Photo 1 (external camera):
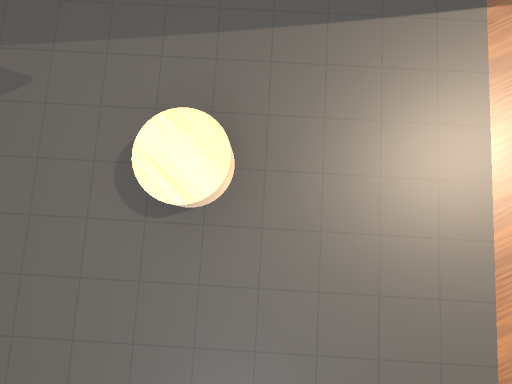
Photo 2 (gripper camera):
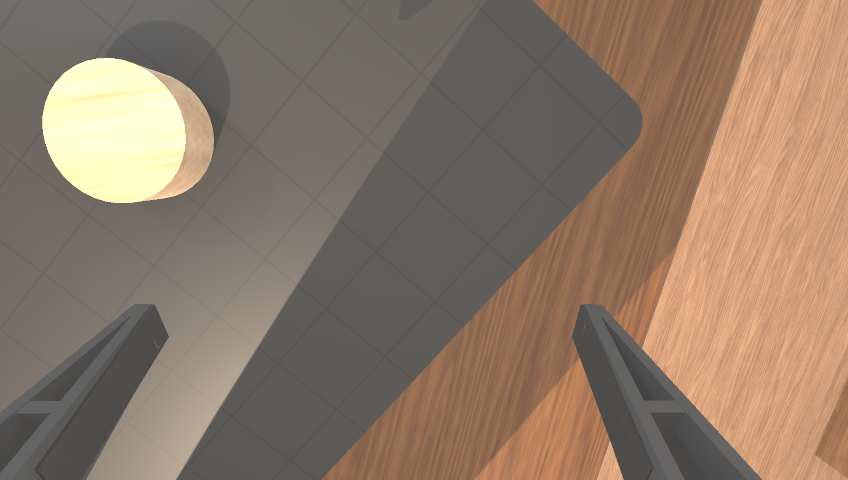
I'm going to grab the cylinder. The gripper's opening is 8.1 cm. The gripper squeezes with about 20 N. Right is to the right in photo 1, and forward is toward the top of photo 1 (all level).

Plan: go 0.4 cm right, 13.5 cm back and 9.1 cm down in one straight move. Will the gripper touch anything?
No.
